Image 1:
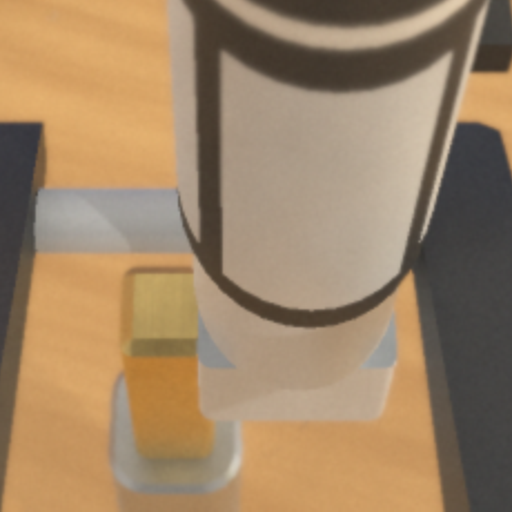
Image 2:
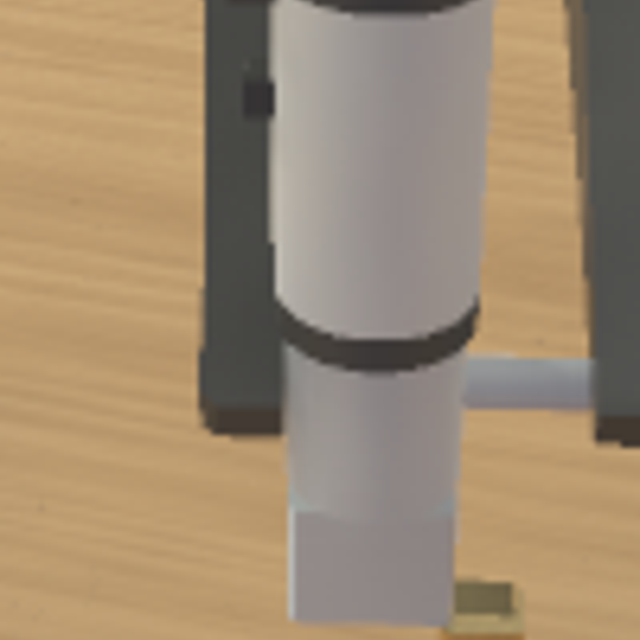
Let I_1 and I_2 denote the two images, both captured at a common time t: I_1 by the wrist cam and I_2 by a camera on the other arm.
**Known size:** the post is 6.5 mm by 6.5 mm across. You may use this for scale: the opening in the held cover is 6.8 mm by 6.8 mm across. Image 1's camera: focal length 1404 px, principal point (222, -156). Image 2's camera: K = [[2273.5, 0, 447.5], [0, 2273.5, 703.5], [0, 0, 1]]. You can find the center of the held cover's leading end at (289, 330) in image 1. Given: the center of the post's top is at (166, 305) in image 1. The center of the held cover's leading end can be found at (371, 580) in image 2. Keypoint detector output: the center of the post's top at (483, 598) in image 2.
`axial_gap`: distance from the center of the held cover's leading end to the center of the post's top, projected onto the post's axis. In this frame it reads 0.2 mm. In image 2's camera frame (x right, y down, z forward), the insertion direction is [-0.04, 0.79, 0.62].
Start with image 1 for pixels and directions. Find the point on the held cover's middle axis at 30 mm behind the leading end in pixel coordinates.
(310, 117)

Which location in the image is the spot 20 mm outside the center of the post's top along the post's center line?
(155, 174)

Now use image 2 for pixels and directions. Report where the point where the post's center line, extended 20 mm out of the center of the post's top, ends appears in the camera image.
(496, 365)

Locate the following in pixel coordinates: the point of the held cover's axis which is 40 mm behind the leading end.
(381, 77)

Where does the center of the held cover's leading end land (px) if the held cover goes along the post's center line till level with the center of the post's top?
(371, 581)

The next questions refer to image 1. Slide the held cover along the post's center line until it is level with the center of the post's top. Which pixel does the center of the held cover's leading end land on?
(288, 330)

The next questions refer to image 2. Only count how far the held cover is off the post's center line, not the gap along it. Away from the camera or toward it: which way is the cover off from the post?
away

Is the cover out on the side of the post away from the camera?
Yes

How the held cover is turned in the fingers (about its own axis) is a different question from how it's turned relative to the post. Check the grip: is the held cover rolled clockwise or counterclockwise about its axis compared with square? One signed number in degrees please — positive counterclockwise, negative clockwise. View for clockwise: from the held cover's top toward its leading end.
0

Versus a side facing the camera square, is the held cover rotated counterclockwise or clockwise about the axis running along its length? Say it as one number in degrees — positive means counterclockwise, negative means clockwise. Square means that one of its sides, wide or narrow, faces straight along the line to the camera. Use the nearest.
0
